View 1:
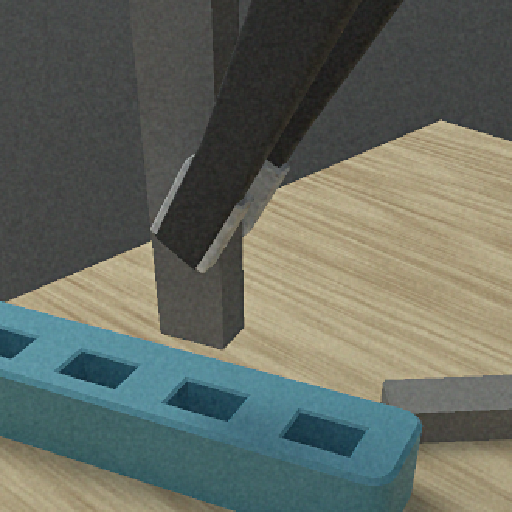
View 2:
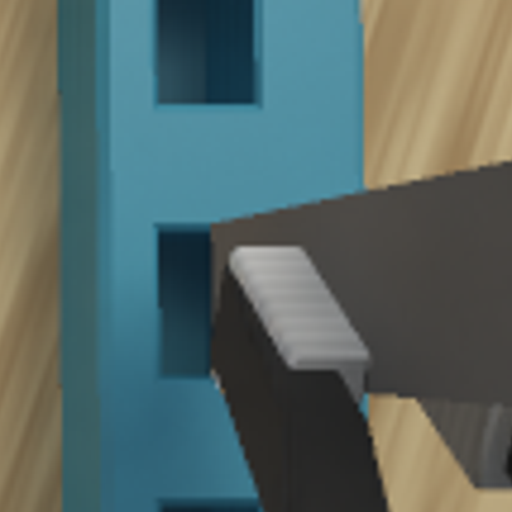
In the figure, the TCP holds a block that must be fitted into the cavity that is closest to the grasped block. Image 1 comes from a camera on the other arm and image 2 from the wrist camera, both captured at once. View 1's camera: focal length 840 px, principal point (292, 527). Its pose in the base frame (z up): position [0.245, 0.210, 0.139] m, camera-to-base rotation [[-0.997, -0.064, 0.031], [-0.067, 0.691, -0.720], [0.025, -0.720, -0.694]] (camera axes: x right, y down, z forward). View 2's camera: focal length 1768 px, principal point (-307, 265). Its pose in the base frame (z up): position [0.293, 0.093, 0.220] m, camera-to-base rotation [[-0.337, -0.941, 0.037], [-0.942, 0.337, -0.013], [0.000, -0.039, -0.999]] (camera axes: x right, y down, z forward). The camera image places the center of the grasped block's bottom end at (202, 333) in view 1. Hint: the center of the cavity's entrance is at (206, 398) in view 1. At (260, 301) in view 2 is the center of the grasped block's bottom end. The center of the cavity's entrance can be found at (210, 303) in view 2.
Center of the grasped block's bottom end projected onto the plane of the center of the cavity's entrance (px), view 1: (206, 399)

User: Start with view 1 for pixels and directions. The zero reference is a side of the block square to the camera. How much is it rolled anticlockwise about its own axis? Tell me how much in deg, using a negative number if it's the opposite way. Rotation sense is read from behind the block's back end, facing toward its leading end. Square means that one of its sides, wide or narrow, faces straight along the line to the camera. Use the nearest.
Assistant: -29.6

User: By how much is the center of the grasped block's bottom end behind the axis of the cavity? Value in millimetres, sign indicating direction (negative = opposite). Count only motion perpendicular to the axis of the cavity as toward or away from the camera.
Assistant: -0.3
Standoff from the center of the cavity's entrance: 19.1 mm
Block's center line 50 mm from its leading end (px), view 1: (190, 109)
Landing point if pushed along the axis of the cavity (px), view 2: (208, 304)
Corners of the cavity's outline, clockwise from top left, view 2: (159, 229), (258, 229), (260, 378), (161, 378)
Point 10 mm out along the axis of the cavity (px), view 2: (236, 302)
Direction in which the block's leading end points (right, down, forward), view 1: [-0.03, 0.72, 0.69]
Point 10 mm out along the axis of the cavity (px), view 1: (204, 365)

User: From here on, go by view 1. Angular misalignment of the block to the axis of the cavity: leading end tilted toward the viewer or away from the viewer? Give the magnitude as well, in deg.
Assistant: Toward, 0.1 degrees
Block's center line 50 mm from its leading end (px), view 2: (468, 290)
